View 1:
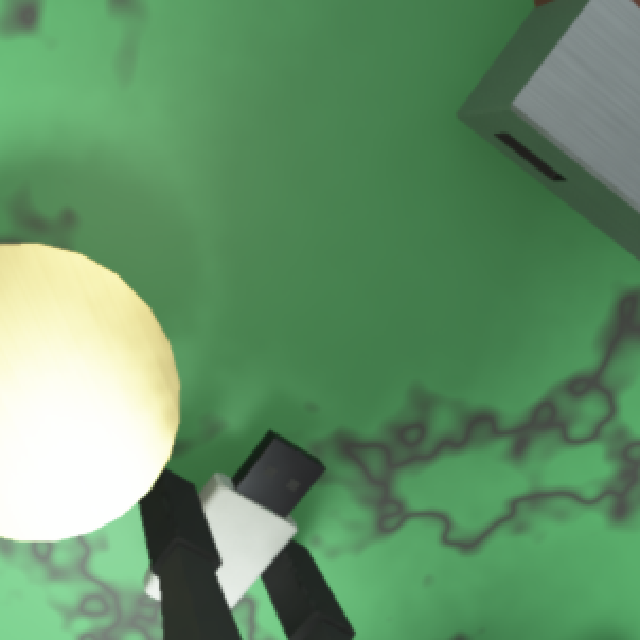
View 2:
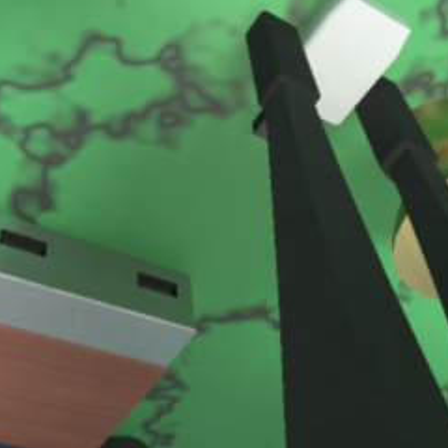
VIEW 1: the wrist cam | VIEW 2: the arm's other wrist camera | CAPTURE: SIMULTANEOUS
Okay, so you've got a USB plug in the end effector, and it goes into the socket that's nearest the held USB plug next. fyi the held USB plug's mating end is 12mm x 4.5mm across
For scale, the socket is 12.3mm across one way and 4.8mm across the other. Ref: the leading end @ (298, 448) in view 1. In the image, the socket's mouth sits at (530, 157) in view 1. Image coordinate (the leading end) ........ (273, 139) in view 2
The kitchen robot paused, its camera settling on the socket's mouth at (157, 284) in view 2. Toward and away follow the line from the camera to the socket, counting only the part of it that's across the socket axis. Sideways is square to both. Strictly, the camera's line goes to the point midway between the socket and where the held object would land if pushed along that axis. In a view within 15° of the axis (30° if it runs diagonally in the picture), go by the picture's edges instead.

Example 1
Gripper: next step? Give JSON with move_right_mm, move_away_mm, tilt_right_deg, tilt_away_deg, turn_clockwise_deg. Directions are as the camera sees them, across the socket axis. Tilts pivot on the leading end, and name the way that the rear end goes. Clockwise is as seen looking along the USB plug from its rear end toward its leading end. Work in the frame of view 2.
{"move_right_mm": 0.0, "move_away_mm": 0.0, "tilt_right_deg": 0, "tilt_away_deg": 0, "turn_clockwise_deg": -5}
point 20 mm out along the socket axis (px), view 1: (435, 276)
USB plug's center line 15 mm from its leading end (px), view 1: (247, 511)
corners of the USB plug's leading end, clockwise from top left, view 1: (269, 428), (319, 459), (327, 469), (275, 437)
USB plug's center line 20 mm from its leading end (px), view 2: (324, 75)
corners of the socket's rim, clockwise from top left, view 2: (137, 271), (176, 283), (178, 298), (137, 285)
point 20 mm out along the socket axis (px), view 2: (196, 236)
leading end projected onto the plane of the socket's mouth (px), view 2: (157, 284)
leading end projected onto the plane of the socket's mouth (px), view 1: (530, 157)
